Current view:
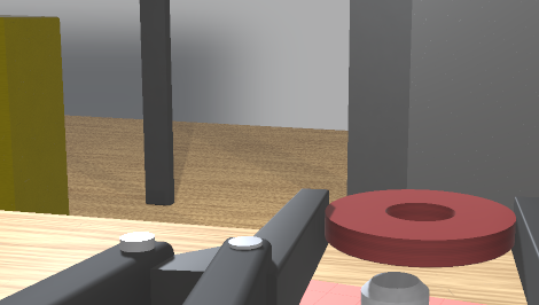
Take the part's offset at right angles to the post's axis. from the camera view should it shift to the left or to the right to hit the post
to the left
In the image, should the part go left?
Yes
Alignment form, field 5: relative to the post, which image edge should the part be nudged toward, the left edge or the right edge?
Left edge
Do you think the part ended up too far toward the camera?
No
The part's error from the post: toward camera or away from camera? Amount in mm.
Away from camera, 2.6 mm.
